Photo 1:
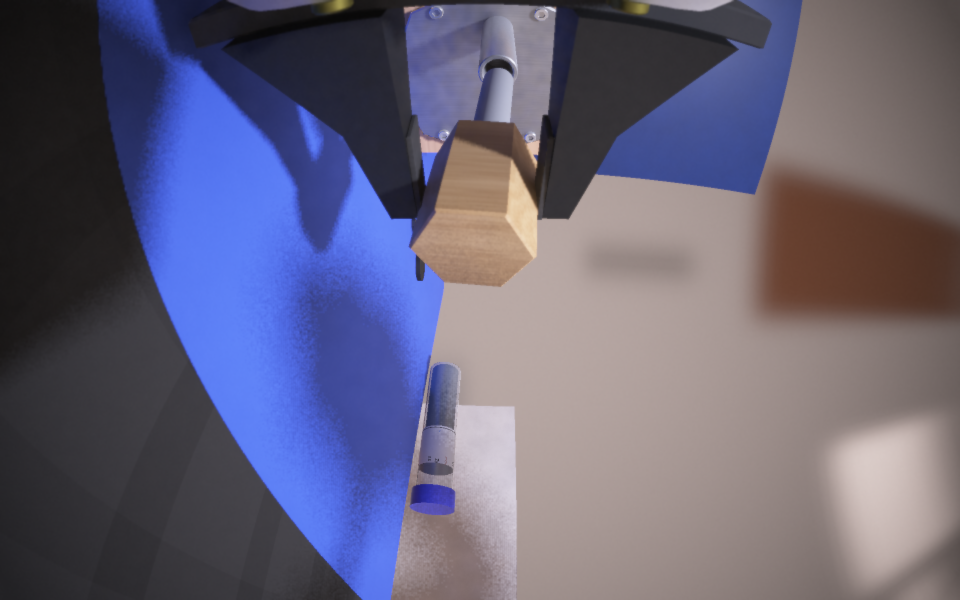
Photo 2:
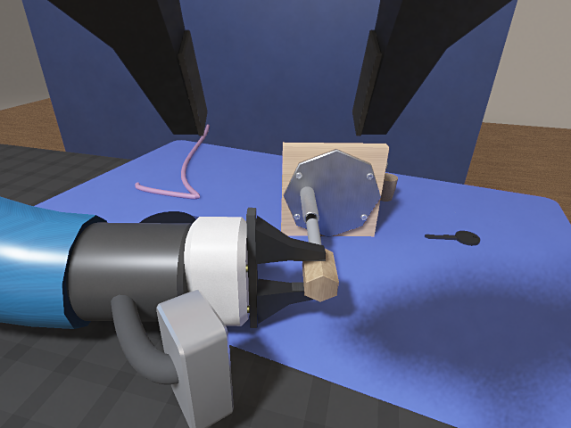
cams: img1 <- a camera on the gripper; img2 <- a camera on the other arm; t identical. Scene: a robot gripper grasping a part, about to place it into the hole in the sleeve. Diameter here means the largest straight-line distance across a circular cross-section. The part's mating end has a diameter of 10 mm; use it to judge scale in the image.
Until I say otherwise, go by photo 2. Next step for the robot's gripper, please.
Swing the part's rear end 3.9 deg to the near side, pivoting on its tip. Then push it straight in.
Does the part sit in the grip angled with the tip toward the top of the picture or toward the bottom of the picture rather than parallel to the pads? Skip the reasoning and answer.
up
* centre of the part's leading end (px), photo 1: (498, 81)
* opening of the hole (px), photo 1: (498, 72)
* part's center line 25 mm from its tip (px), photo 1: (492, 117)
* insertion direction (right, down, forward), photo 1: [0.03, -0.83, 0.55]
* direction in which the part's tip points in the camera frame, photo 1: [0.10, -0.83, 0.55]
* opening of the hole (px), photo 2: (311, 219)
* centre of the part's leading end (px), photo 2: (312, 223)
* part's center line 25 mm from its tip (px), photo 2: (314, 241)
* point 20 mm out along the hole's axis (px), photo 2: (313, 231)
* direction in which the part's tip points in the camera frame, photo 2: [-0.01, -0.54, 0.84]
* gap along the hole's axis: 7.3 mm
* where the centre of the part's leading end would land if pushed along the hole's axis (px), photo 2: (311, 219)
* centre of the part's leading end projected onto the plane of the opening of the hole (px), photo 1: (498, 72)
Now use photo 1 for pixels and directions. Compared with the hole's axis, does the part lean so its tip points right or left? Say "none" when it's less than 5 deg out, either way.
none
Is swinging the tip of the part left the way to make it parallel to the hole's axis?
yes
